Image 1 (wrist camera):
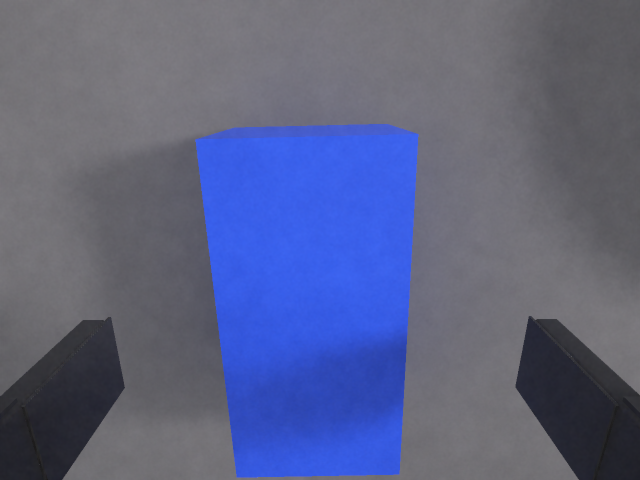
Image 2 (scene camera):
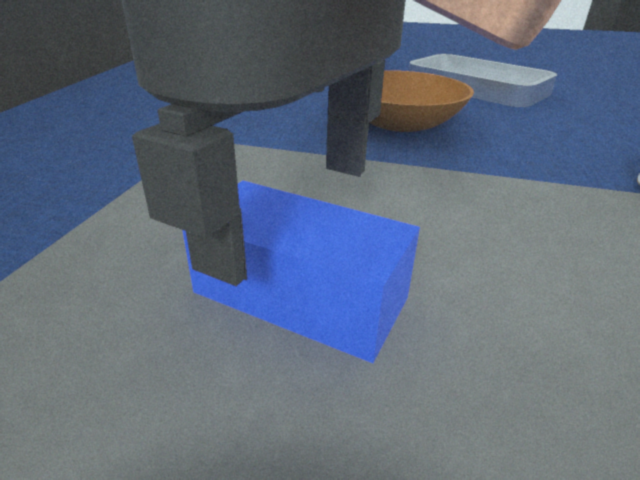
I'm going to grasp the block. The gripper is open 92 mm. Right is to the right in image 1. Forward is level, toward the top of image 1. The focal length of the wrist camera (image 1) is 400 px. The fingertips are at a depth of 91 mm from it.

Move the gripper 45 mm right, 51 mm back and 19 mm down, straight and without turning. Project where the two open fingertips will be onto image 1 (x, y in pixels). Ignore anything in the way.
[317, 454] and [608, 454]

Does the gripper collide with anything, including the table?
Yes
